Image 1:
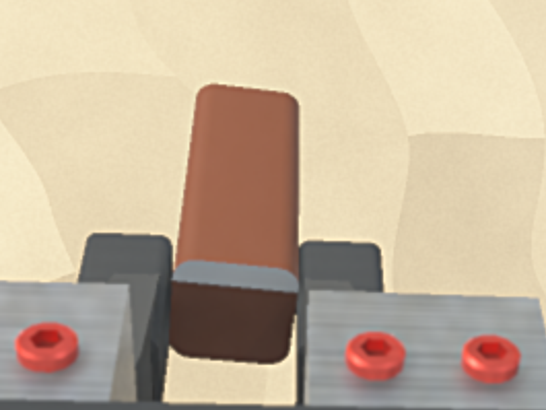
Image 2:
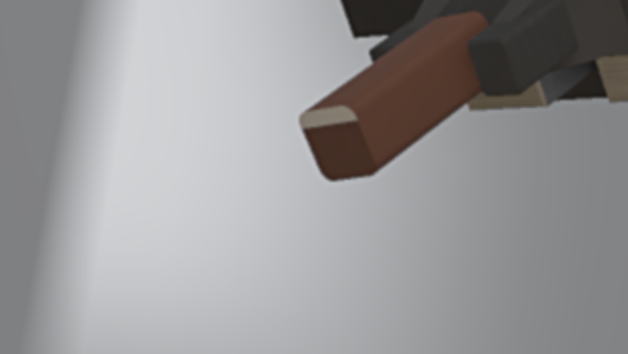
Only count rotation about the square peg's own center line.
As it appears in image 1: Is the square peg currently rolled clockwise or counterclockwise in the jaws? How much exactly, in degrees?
Clockwise, 5 degrees
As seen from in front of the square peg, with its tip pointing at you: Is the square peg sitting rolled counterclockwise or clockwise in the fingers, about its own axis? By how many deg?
Counterclockwise, 5 degrees
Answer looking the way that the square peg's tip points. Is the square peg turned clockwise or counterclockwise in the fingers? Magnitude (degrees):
Clockwise, 5 degrees
